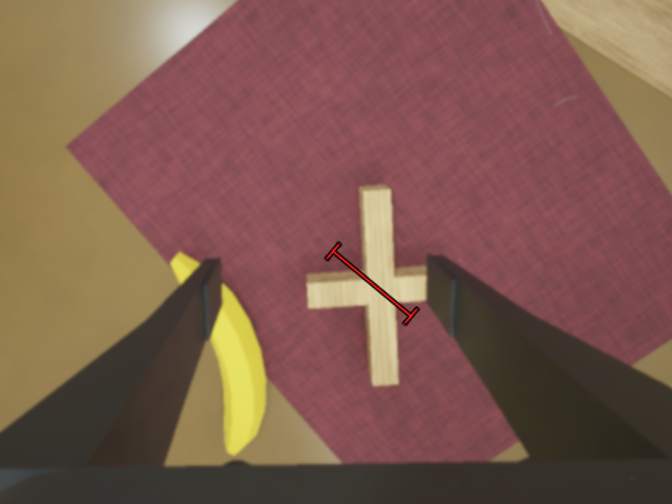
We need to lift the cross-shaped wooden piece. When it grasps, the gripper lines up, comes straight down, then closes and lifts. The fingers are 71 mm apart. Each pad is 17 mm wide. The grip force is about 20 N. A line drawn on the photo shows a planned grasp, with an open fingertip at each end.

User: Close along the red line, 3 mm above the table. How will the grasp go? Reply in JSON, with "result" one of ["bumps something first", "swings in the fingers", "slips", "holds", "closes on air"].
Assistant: {"result": "holds"}
